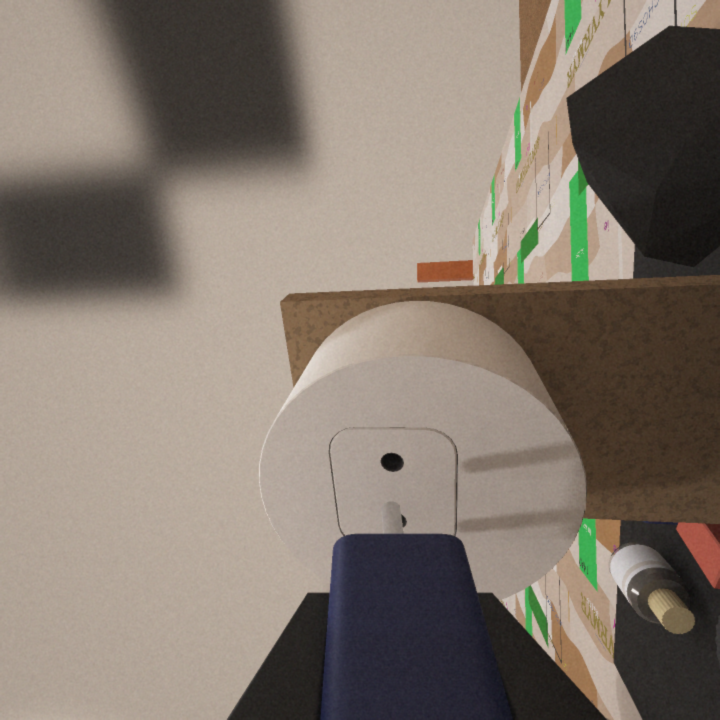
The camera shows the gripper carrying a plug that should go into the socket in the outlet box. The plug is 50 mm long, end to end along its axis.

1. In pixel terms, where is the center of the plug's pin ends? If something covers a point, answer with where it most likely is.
[389, 537]
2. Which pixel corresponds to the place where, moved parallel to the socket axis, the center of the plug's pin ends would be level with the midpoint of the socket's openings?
[392, 507]
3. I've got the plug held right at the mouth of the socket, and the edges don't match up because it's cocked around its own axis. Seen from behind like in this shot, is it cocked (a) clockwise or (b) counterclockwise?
a
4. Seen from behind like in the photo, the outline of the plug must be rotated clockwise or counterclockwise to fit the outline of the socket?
counterclockwise
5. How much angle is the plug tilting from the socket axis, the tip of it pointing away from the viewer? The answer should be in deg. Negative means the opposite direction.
+1
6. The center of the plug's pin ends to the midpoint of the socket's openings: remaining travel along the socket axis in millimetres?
10.1 mm
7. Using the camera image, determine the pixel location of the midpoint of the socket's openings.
[394, 492]
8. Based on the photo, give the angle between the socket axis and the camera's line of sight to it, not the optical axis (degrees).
41°
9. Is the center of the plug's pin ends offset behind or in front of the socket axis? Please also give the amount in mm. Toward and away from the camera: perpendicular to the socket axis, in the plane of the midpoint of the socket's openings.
behind, 5.0 mm
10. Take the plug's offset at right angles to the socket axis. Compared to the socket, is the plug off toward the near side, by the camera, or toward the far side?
Toward the far side, 5.0 mm.
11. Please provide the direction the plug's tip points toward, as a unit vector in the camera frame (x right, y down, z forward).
[0.00, -0.40, 0.92]
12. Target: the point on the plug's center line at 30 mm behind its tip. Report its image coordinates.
[400, 672]
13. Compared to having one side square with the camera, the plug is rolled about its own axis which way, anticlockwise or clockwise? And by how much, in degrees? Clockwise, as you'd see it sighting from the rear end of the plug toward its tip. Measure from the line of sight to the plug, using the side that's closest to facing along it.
clockwise, 5°
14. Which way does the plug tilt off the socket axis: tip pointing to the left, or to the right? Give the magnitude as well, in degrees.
left, 8°
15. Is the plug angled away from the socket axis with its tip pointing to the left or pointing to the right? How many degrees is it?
left, 8°
